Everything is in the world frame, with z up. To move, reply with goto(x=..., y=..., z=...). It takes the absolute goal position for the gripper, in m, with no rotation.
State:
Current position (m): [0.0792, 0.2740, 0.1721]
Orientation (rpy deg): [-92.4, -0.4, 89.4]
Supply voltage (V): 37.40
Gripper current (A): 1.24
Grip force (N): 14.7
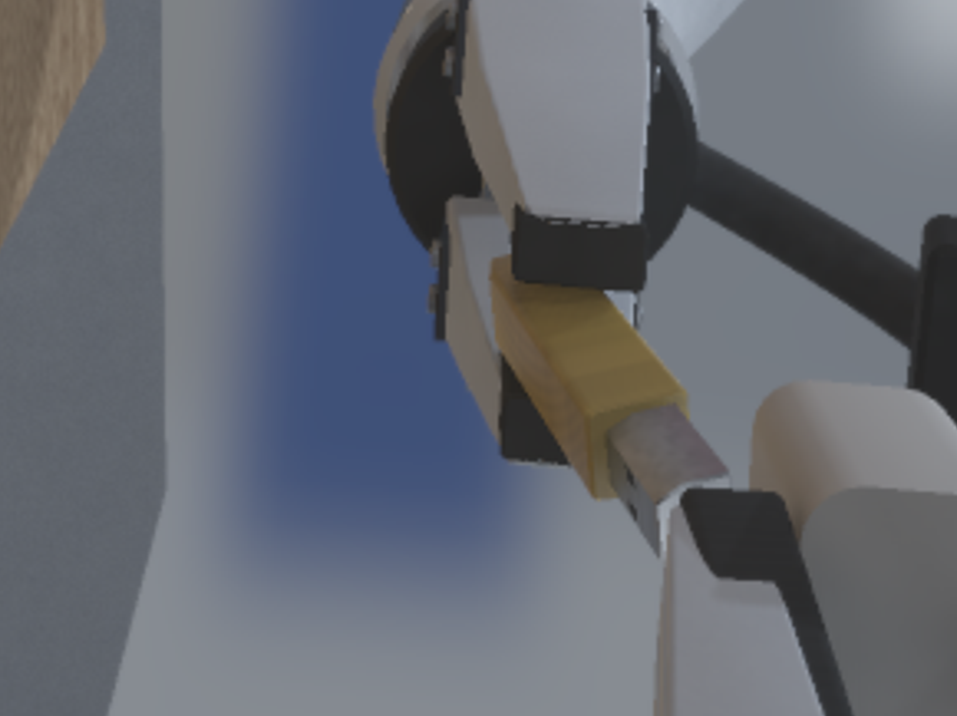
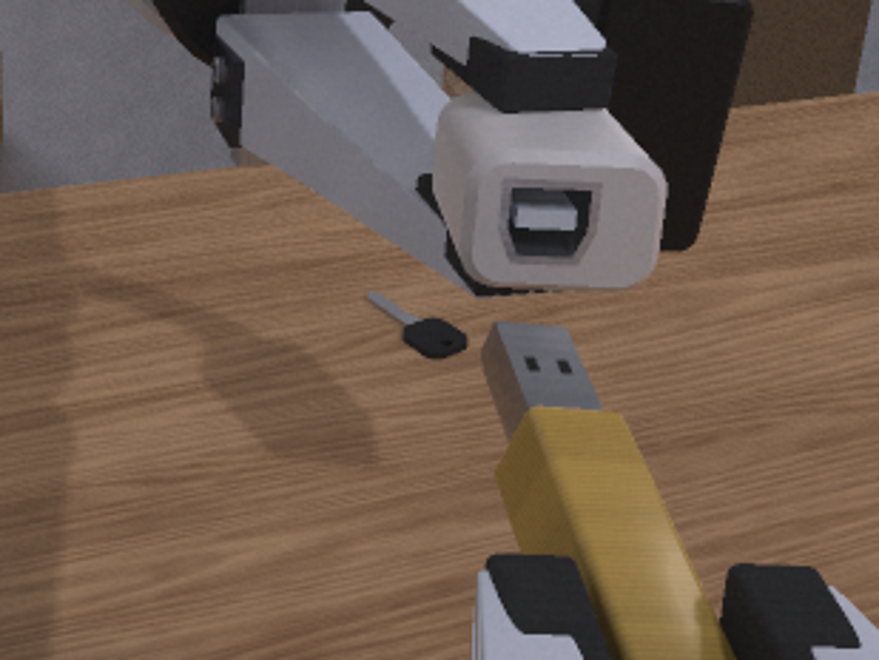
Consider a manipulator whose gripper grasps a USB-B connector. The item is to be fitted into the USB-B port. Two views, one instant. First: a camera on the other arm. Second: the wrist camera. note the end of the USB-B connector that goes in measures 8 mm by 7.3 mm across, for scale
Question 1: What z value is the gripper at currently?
0.1721 m

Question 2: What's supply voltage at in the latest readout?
37.40 V
